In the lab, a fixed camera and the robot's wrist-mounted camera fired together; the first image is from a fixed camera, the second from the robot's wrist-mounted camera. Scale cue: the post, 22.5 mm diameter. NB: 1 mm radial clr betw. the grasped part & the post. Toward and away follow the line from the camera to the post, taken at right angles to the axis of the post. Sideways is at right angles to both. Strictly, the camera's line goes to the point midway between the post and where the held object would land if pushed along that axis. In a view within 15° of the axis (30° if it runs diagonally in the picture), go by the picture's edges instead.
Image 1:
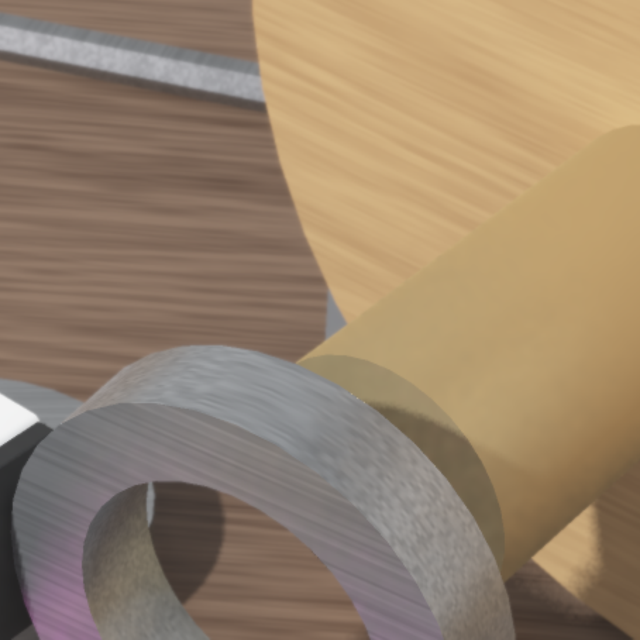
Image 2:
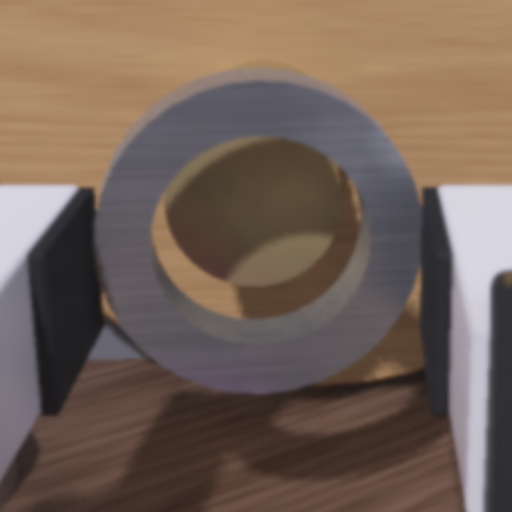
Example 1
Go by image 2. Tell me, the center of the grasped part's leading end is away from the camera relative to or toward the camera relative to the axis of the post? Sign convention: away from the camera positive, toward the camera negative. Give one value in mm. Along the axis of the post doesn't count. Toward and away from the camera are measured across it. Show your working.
Image 2: leading end at (257, 222), post at (252, 203)
Image 1: leading end at (290, 567), post at (380, 489)
Let g be the gap along the axis, d the offset away from image 2's camera, and s the offset to the right in image 2
s ≈ 0.9 mm
In image 2 it looks 2.1 mm out along the axis: 0.29 g + 0.96 d - 0.01 s = 2.1
In image 1 it looks 8.4 mm out along the axis: 0.78 g + 0.58 d - 0.26 s = 8.4
Solving: g = 12.2 mm, d = -1.5 mm
Answer: -1.5
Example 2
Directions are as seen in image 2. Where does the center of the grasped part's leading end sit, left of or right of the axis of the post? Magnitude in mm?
right, 0.9 mm
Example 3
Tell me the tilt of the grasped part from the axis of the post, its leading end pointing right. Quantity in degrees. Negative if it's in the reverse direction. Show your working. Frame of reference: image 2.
Leading end at (257, 222)
10 mm back along its center line: (263, 249)
If it were straight, that would be at (253, 249)
The difference has a component of 9.7 px right
At about 9.15 px/mm, that's 9.7 / 9.15 = 1.1 mm
Its rear end leans asin(1.1 / 10) = 6° that way, so its leading end points left
Answer: -6
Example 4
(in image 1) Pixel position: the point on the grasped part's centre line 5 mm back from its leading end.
(251, 607)
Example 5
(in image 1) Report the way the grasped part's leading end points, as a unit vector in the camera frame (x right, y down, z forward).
[0.48, -0.48, 0.74]
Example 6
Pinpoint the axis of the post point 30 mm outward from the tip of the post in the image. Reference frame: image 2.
(239, 285)
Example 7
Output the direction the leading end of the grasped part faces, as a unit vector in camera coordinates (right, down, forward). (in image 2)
[-0.14, -0.32, 0.94]
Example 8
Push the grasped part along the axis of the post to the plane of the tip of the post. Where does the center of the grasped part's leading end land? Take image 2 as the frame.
(261, 193)
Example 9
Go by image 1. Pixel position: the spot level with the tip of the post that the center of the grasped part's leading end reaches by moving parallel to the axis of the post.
(393, 481)
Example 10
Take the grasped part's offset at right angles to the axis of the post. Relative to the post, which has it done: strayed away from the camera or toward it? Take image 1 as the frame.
toward
